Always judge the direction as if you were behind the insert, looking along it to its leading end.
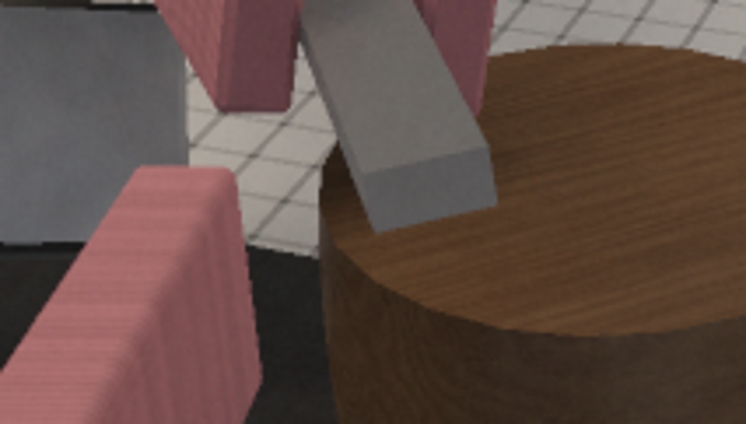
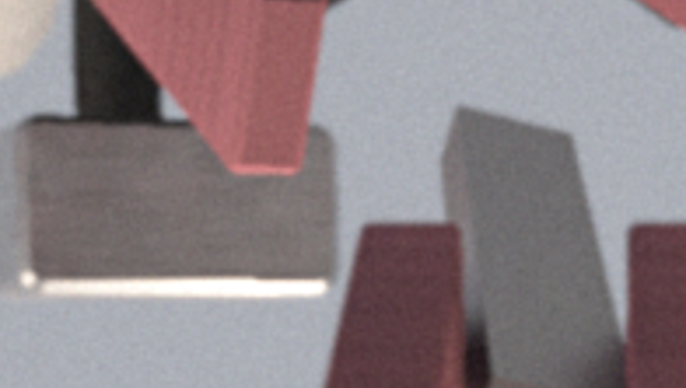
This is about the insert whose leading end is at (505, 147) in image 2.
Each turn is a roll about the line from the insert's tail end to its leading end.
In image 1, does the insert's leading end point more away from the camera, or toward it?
Toward
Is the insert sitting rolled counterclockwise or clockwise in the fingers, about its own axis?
Clockwise
